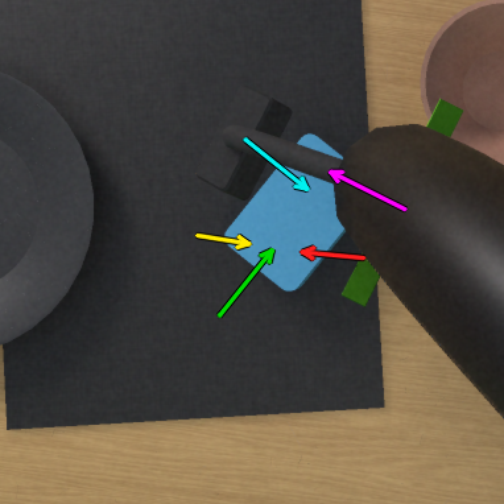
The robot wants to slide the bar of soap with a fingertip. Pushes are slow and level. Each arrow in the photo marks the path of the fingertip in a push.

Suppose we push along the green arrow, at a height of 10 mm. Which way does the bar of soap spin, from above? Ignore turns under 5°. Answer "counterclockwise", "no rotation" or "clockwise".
no rotation
